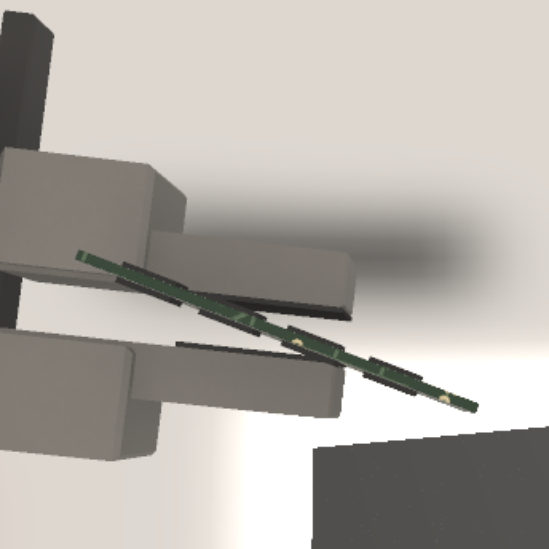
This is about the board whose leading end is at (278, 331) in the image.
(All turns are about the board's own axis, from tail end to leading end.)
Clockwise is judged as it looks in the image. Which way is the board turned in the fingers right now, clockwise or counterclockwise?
clockwise
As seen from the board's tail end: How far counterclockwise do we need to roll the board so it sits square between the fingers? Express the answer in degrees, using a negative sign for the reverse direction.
-15
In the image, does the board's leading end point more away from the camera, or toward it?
toward
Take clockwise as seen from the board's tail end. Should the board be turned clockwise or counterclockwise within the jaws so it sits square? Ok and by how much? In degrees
15° clockwise
